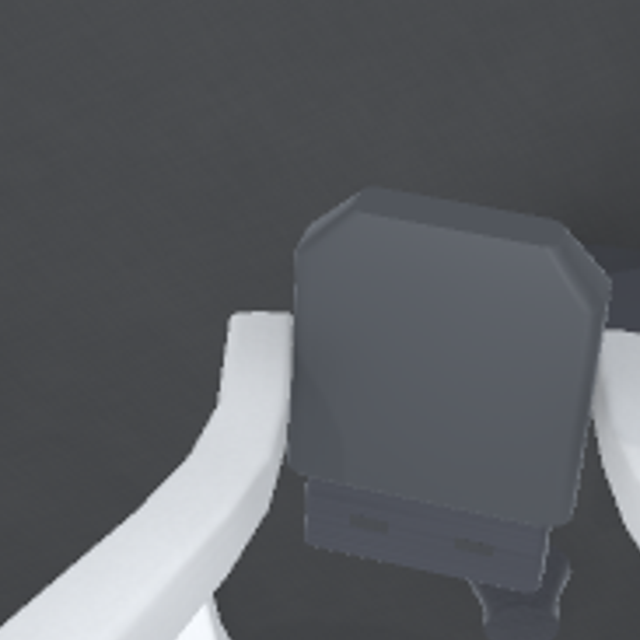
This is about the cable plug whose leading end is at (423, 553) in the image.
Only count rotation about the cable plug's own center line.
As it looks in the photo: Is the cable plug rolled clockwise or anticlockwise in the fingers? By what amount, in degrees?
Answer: 15° clockwise
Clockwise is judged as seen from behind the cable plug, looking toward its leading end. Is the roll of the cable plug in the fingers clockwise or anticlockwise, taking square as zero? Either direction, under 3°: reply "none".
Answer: clockwise
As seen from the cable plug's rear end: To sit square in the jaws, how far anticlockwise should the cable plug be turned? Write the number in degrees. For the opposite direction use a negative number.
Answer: 15
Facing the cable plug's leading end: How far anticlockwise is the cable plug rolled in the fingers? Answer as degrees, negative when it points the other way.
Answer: 15
